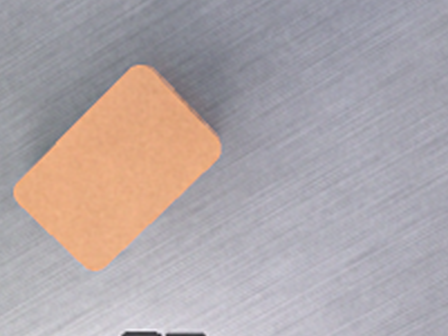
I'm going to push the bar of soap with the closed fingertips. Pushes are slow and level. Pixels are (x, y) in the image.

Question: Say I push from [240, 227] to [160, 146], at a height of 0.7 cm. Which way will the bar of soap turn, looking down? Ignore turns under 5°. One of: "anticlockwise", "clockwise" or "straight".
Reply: anticlockwise
